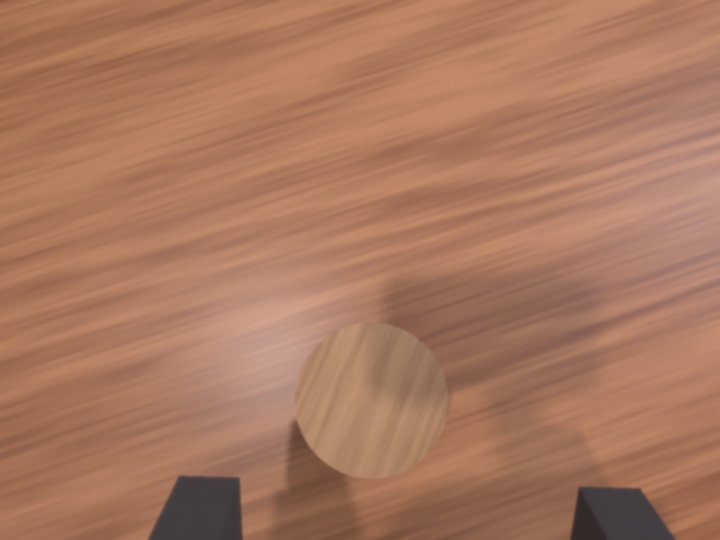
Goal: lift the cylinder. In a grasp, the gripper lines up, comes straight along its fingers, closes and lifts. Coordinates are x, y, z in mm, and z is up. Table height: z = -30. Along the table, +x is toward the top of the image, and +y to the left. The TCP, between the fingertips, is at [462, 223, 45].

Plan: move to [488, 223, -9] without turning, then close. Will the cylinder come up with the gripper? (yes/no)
yes

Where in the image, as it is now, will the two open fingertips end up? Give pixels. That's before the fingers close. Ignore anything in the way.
[282, 372] and [499, 378]

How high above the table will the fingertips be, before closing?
21 mm

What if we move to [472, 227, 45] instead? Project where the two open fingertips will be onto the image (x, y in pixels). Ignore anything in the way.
[223, 467] and [547, 476]

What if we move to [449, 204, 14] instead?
[340, 532] and [600, 539]

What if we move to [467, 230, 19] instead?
[236, 463] and [501, 471]

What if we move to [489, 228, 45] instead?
[222, 379] and [540, 387]

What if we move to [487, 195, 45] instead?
[383, 389] and [702, 397]

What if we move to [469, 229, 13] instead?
[246, 449] and [499, 456]
